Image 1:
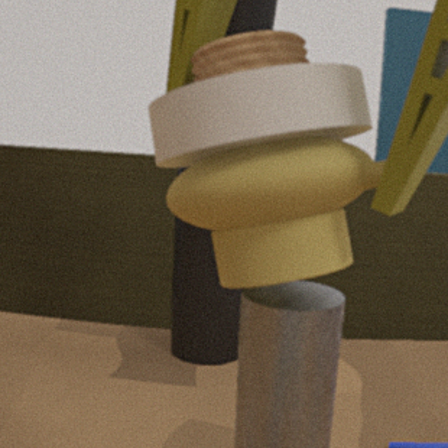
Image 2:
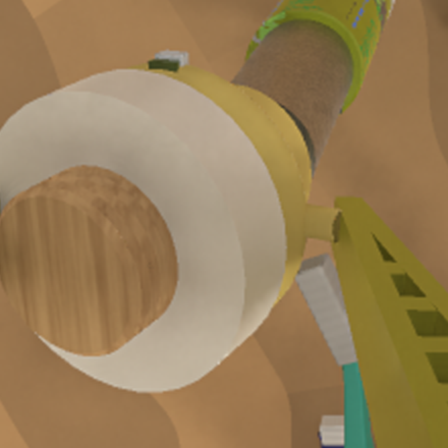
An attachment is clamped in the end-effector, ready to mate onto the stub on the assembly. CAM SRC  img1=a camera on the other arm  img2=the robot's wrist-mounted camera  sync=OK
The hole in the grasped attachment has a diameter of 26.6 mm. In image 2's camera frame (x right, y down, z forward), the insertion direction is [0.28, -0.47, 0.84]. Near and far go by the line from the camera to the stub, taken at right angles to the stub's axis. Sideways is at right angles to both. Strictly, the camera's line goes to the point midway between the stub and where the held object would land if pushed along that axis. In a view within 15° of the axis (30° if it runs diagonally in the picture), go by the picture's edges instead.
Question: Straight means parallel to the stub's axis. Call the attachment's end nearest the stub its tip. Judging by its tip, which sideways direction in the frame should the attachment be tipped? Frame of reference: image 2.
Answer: Left

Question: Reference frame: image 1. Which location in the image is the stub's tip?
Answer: x=293, y=294

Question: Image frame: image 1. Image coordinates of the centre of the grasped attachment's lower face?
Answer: x=287, y=274

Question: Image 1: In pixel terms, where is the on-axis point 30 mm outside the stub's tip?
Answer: x=302, y=169

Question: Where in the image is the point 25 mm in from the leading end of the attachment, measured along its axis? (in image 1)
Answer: x=268, y=170

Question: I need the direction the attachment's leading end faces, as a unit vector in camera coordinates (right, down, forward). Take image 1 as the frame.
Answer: [0.17, 0.98, -0.05]

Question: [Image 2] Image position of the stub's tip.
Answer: x=252, y=157

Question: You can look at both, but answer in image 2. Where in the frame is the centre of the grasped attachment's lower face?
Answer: x=237, y=164

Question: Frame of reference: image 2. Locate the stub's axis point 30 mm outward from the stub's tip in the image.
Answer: x=216, y=220

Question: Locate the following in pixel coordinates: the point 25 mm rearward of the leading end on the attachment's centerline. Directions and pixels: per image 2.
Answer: x=167, y=208

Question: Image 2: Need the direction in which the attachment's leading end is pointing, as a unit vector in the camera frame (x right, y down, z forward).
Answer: [0.54, -0.40, 0.74]

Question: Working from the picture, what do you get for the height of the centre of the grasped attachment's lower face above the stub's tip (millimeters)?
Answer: 5 mm

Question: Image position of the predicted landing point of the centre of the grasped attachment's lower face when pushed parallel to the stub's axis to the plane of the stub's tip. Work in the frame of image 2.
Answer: x=242, y=155

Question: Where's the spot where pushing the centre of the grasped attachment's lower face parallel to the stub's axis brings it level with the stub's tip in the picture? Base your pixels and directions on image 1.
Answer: x=285, y=292
